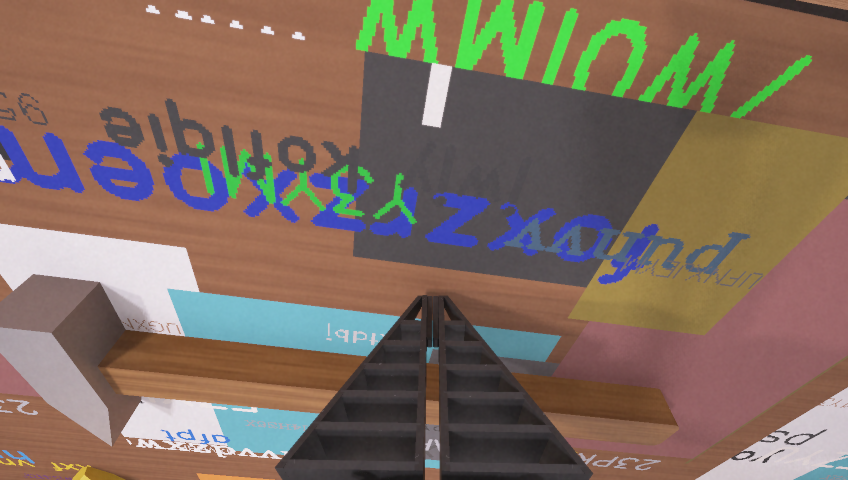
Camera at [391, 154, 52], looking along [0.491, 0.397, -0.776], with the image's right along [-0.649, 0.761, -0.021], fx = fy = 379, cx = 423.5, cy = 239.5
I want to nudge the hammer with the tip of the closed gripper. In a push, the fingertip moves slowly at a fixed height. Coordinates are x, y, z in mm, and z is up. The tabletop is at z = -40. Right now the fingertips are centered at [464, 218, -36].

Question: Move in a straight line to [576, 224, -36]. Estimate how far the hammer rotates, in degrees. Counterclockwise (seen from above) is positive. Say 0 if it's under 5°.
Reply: -43

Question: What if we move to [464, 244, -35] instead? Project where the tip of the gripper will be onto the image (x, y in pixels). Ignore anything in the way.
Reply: [484, 331]
